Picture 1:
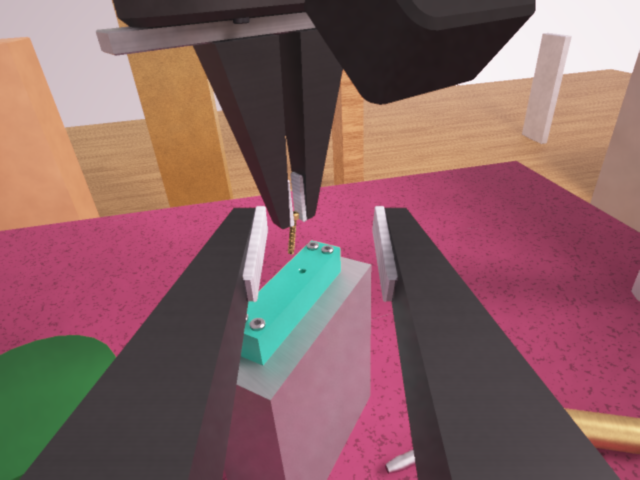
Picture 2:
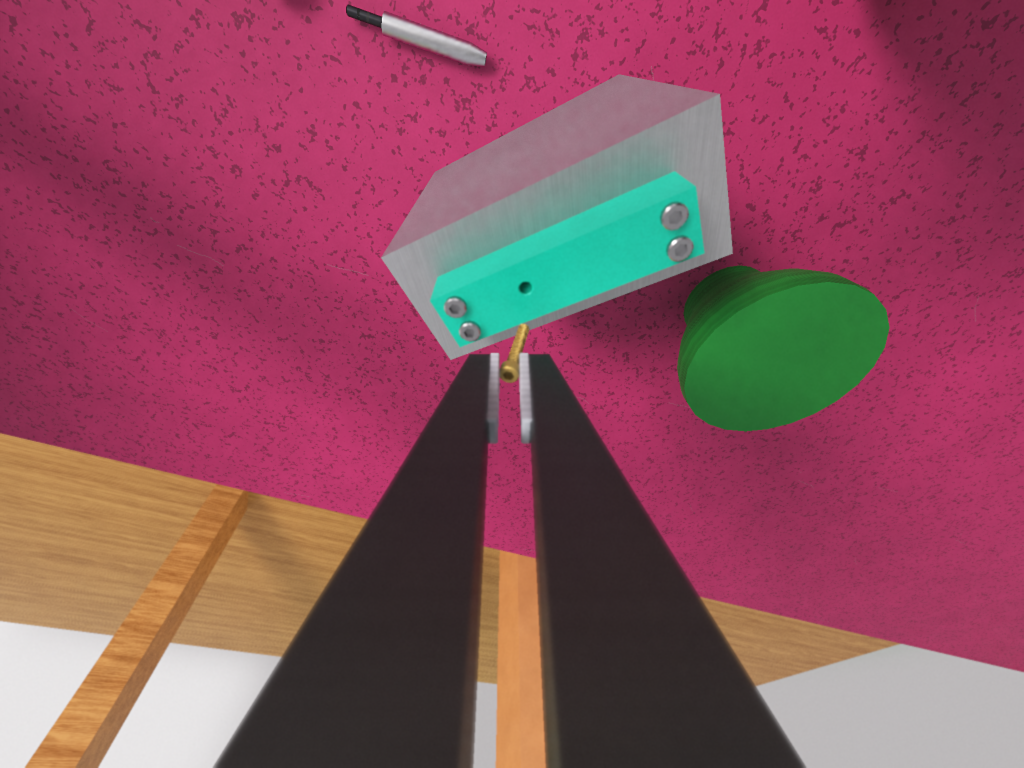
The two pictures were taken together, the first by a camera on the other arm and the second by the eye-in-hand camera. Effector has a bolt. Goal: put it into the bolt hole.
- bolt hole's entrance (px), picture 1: (301, 270)
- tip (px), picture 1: (290, 253)
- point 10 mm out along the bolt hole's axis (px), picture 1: (300, 252)
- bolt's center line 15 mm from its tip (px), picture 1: (293, 222)
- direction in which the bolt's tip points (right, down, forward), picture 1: [-0.10, 0.91, 0.41]
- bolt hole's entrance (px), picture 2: (525, 288)
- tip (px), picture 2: (523, 328)
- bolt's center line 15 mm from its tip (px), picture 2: (512, 362)
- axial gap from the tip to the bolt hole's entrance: 5.1 mm
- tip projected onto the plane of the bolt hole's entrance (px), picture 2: (523, 318)
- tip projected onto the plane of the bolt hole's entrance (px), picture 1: (291, 262)

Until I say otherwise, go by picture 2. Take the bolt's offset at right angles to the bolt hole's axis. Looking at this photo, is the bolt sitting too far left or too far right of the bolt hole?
It's sitting too far left.

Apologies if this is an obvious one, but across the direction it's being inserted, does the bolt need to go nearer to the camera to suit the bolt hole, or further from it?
nearer

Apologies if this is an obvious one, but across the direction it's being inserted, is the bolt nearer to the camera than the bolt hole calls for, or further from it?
further
